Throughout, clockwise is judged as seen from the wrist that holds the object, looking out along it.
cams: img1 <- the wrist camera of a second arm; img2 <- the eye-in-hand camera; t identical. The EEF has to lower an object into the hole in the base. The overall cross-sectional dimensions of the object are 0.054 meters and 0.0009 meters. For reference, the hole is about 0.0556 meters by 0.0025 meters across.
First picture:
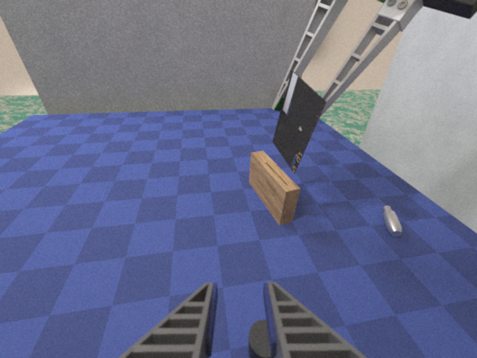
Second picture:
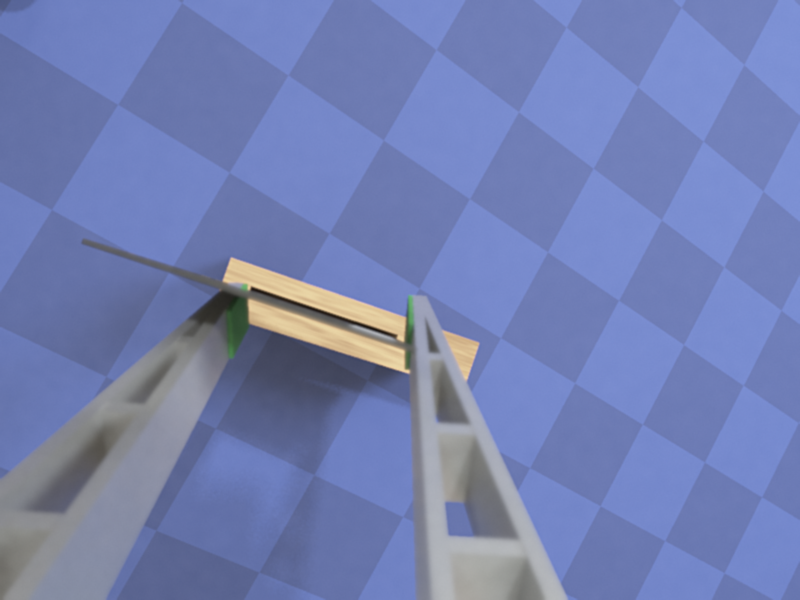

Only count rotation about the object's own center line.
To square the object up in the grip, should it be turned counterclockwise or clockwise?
counterclockwise

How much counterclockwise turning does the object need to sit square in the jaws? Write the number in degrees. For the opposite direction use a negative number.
14
